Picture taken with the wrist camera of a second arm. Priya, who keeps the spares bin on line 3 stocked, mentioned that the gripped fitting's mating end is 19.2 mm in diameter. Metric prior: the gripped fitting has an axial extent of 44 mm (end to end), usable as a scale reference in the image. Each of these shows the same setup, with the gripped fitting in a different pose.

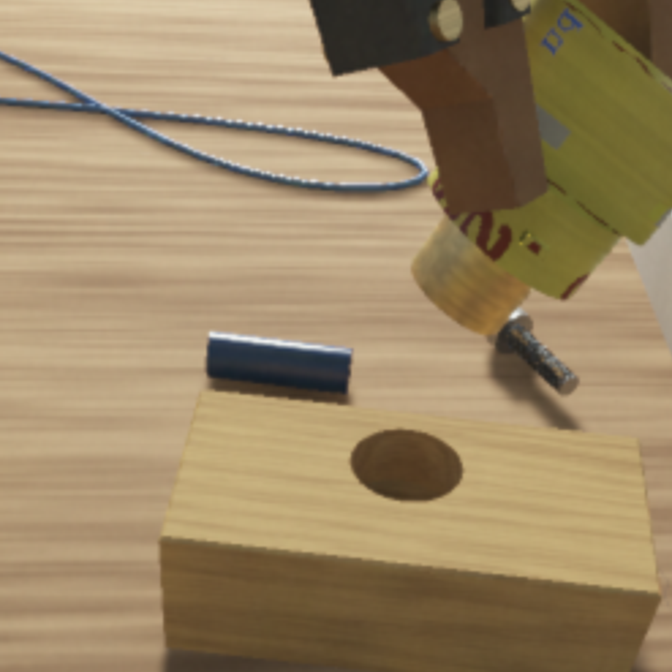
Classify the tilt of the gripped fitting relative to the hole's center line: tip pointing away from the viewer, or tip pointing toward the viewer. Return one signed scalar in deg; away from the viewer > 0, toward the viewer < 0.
-11
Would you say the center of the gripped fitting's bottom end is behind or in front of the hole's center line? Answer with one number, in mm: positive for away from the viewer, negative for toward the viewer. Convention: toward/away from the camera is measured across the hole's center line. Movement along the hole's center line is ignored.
5
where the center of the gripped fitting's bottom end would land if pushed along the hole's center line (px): [426, 451]

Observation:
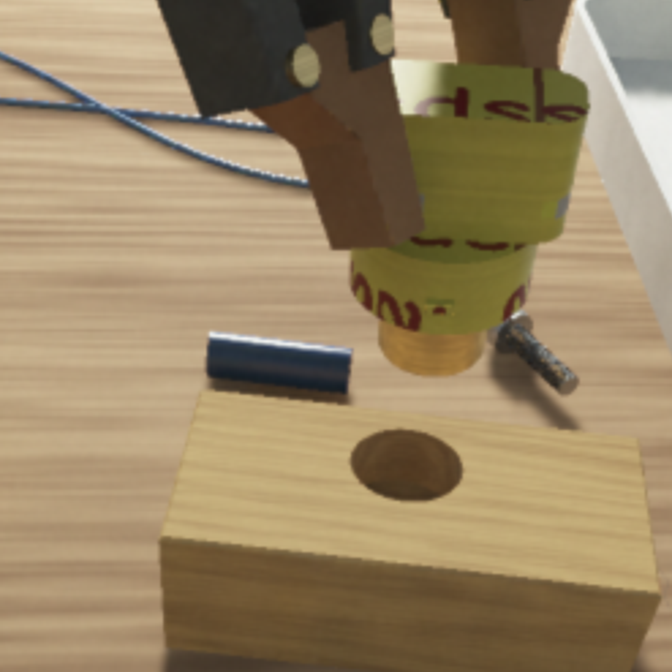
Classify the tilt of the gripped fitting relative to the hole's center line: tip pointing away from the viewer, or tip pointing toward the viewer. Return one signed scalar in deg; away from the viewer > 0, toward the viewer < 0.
3
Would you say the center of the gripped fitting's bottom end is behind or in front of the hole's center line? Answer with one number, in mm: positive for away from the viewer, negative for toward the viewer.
5
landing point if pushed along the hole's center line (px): [413, 449]

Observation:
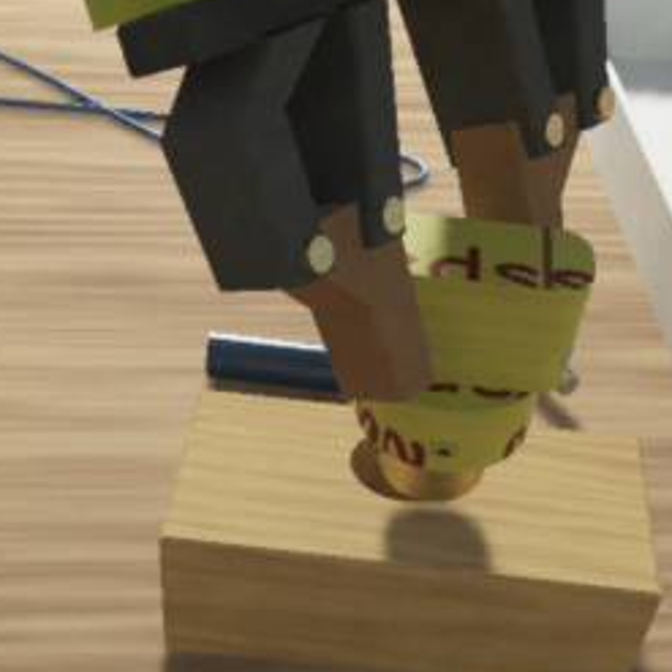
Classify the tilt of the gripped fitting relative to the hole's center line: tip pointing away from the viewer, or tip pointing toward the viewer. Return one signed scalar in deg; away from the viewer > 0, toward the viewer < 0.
3
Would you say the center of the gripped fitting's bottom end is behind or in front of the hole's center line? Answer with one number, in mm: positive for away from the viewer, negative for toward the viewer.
-7
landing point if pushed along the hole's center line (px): [426, 490]

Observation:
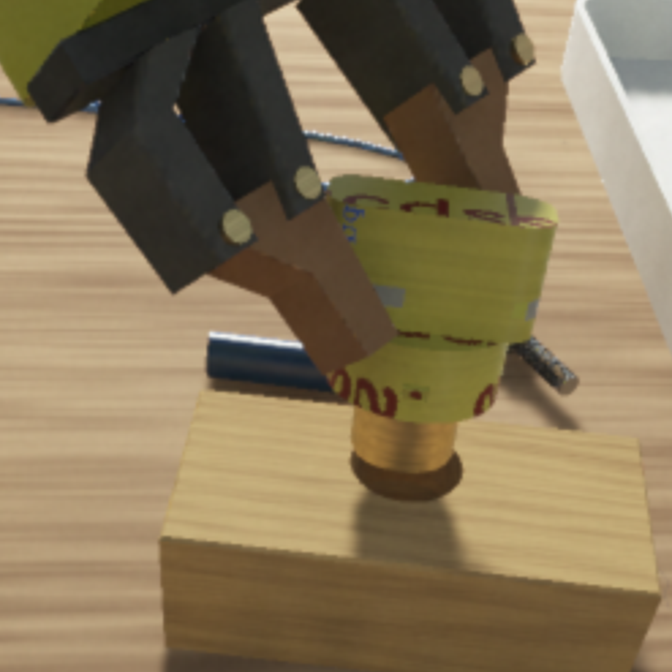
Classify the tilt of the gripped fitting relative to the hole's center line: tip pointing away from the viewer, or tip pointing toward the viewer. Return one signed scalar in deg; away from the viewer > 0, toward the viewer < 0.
-10
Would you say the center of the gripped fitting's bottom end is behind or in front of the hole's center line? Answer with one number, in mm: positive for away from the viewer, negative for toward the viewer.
-3
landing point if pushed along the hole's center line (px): [396, 474]

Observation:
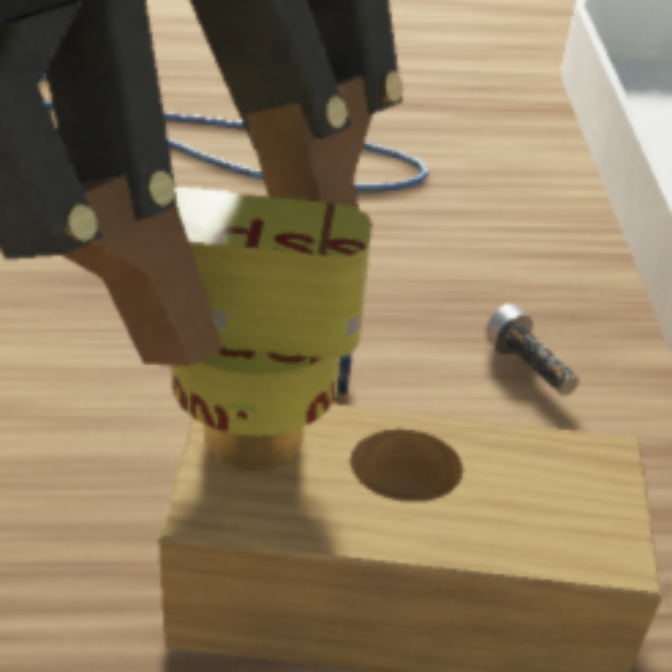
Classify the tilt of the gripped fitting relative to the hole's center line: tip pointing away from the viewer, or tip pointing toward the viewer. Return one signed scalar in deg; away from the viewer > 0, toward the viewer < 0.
0
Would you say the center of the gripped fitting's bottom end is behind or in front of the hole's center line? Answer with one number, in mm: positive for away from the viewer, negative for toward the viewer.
3
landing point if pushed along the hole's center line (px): [253, 440]

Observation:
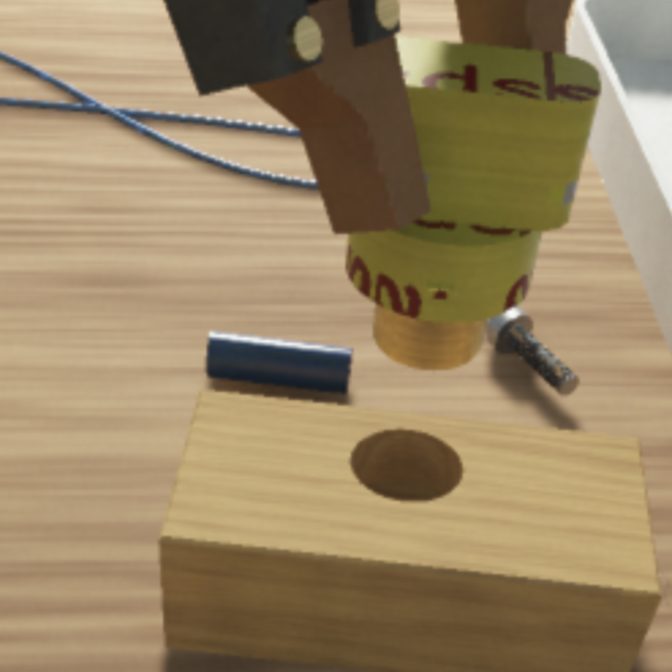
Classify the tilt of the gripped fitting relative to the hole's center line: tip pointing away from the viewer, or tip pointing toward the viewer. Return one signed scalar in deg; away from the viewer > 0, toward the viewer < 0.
0
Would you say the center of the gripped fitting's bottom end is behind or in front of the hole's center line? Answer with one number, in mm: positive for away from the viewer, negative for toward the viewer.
0
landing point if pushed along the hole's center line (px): [406, 464]

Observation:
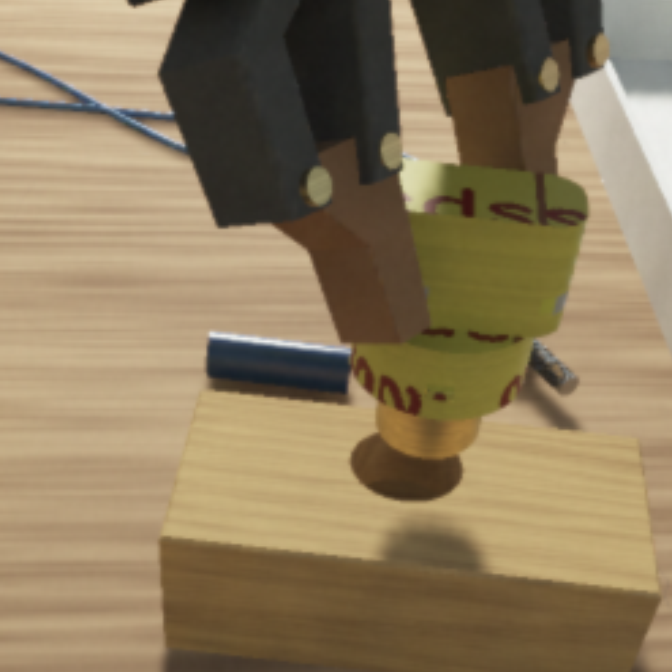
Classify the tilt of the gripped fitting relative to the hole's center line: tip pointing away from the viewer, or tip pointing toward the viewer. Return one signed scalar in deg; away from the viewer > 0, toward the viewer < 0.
0
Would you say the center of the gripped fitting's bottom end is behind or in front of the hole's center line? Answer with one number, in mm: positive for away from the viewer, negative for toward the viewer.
-2
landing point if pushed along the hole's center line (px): [418, 471]

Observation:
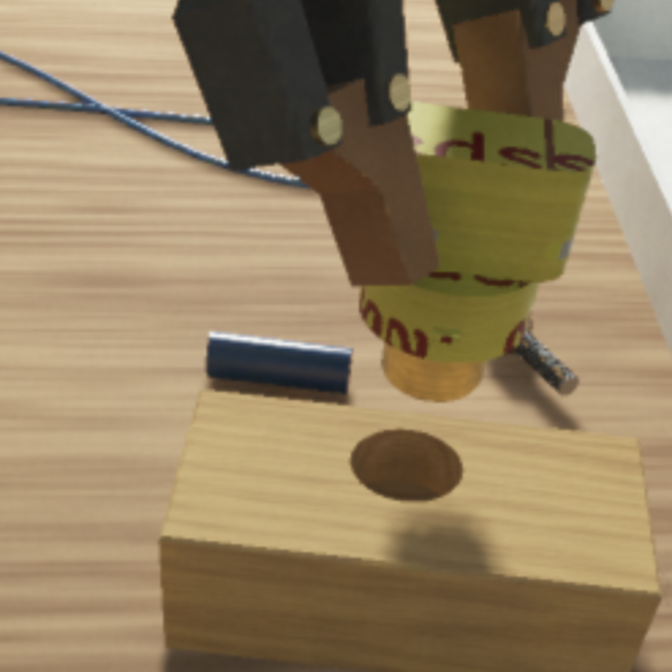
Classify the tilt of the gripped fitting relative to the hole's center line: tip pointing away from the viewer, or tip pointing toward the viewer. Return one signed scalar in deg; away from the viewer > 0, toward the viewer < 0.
2
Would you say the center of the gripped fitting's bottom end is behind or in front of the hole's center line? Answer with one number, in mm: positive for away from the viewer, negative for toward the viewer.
10
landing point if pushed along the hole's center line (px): [420, 434]
